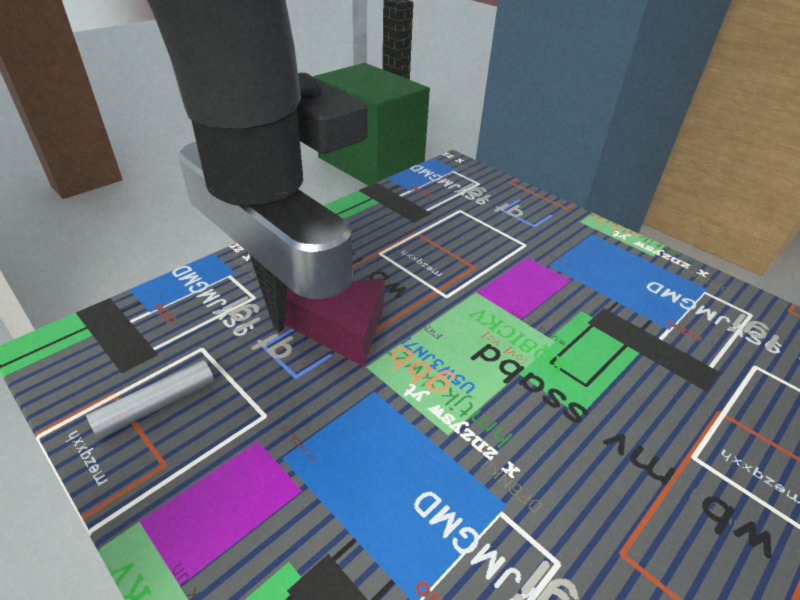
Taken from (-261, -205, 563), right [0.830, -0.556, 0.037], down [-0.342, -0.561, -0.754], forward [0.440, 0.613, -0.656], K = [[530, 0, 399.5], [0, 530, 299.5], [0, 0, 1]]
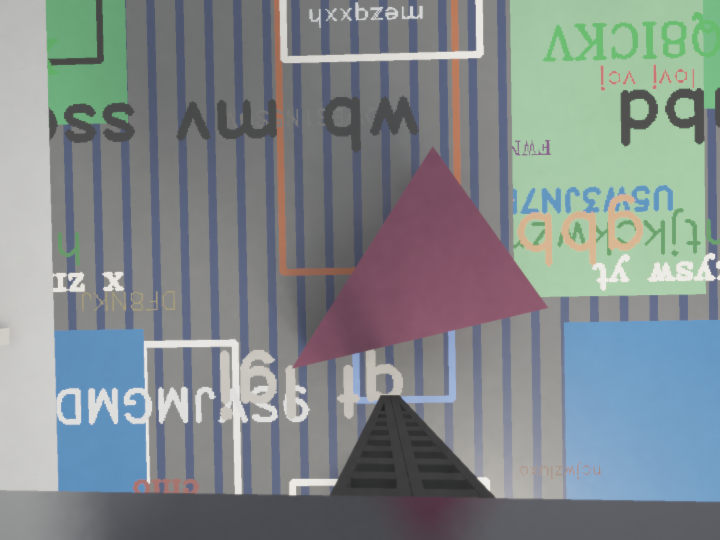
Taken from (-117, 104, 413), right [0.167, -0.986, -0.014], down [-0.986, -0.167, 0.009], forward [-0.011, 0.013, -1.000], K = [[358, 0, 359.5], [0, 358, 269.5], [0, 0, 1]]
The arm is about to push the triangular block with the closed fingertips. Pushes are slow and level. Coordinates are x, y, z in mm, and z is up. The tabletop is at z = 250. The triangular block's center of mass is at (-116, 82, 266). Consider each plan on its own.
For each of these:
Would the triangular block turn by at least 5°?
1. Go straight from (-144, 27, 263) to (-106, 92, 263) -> Yes
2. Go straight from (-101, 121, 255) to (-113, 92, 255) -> No
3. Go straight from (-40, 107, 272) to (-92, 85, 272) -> Yes
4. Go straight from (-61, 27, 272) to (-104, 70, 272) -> No
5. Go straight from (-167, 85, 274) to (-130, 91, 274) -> Yes
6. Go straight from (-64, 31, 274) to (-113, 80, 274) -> No
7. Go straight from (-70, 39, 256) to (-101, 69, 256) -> No
